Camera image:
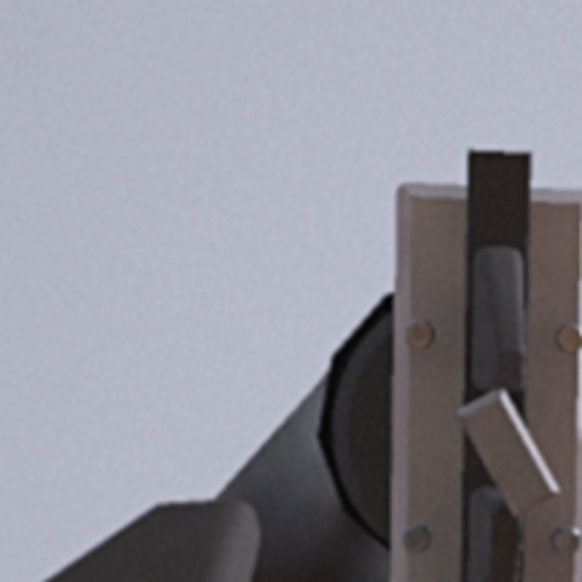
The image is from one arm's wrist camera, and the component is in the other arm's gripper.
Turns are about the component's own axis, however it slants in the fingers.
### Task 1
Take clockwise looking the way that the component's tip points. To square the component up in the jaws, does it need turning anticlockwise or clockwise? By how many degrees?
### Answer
anticlockwise, 30 deg
